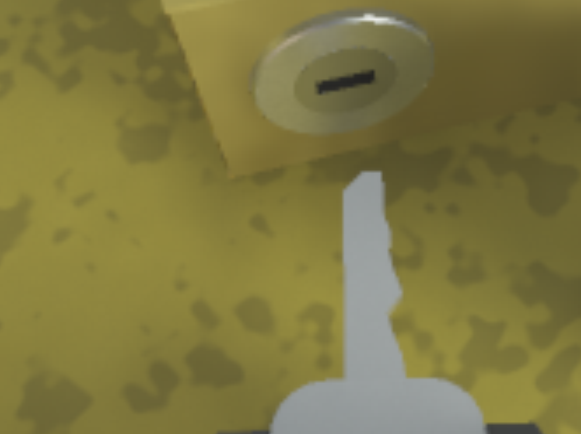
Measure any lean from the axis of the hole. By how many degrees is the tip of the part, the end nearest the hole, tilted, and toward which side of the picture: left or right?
12° to the right
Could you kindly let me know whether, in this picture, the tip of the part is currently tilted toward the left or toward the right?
The tip is tilted toward the right.
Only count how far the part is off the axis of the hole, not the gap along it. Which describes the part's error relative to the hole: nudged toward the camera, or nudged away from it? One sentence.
It's nudged away from the camera.
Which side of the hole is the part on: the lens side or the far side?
the far side
